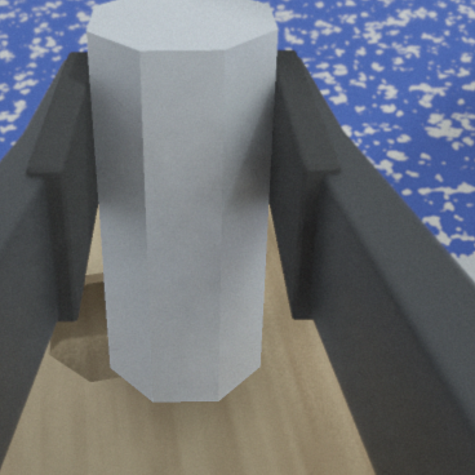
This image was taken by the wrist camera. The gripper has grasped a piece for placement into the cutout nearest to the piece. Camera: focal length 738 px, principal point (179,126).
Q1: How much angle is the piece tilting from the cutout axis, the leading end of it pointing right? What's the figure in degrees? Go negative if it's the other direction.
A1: -5
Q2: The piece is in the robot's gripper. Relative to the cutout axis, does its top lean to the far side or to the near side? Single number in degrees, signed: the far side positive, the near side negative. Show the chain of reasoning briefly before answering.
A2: If it were straight, the piece would be seen about 37° from end-on
It's seen about 47° from end-on
Its top leans 47 - 37 = 10° to the far side, so its leading end points to the near side
Answer: 10
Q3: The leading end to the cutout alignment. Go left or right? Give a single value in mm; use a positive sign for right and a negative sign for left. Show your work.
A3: Leading end at (185,344), cutout at (115,320)
Gap along the axis ≈ 6.6 mm
Pushed straight in, it lands at (187,365)
Its miss has a component of 64.8 px right
Scale that way ≈ 4.75 px/mm
Offset = 64.8 / 4.75 = 13.6 mm
Answer: -13.6
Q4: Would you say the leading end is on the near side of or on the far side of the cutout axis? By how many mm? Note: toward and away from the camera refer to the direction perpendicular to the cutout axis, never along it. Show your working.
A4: Leading end at (185,344), cutout at (115,320)
Gap along the axis ≈ 6.6 mm
Pushed straight in, it lands at (187,365)
Its miss has a component of 56.0 px to the near side
Scale that way ≈ 3.88 px/mm
Offset = 56.0 / 3.88 = 14.4 mm
Answer: Near side, 14.4 mm
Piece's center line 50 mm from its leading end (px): (182,120)
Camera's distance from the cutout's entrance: 16.7 cm
